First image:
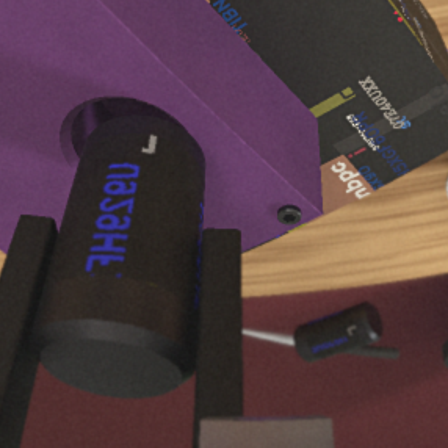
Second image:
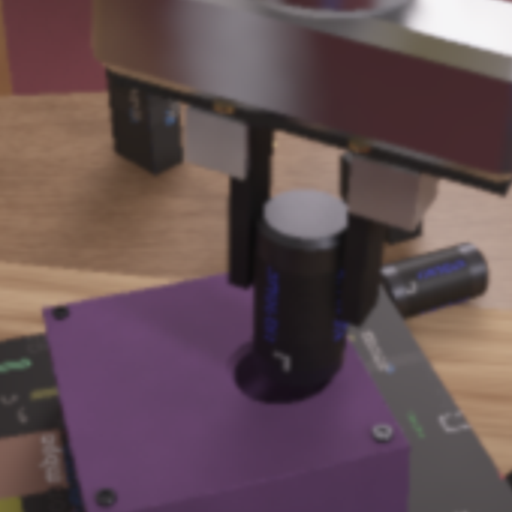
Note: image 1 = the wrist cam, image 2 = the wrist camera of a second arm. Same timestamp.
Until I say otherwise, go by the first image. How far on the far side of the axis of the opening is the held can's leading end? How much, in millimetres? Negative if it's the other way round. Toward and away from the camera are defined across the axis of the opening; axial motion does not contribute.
-3.1

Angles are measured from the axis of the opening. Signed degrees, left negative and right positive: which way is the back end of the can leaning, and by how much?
+4°

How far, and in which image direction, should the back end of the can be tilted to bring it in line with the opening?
4° to the left
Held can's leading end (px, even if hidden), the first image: x=144, y=156
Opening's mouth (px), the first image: x=127, y=152
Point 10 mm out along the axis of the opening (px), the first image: x=116, y=185
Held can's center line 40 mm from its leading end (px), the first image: x=117, y=323
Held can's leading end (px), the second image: x=298, y=360
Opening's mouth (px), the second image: x=280, y=367
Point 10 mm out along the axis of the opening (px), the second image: x=279, y=339
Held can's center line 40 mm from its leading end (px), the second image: x=305, y=241
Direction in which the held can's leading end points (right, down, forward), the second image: [-0.13, 0.83, 0.55]
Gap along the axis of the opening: 2.6 mm
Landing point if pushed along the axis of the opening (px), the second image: x=298, y=367
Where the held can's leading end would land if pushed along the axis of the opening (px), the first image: x=147, y=148

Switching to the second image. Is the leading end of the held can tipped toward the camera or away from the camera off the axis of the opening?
Away

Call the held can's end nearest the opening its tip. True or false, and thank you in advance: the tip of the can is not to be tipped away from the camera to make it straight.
True
